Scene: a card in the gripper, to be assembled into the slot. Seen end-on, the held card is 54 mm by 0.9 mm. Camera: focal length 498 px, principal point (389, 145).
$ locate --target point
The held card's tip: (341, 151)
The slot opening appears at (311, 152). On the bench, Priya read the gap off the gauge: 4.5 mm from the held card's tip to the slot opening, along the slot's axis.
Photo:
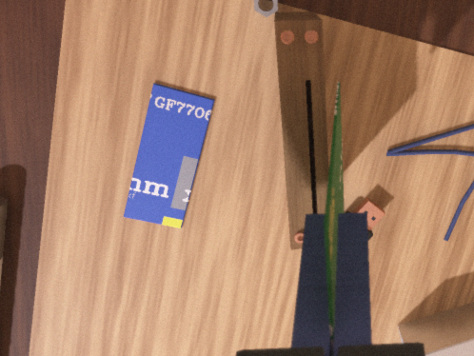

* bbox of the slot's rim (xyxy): [305, 81, 317, 217]
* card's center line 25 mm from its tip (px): (339, 185)
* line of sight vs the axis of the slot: 19°
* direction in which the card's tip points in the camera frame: [-0.06, -0.43, 0.90]
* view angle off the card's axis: 26°
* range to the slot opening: 19.0 cm
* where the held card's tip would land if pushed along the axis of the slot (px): (339, 147)
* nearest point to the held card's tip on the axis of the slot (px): (312, 156)
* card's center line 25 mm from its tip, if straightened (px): (350, 175)
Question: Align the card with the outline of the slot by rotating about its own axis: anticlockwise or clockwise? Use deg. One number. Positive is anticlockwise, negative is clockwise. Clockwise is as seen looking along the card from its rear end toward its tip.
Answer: 0
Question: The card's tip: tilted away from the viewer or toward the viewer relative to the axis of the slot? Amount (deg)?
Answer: 6° toward
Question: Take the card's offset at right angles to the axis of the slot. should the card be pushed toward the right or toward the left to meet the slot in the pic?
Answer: toward the left
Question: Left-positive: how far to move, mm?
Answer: 10.5 mm
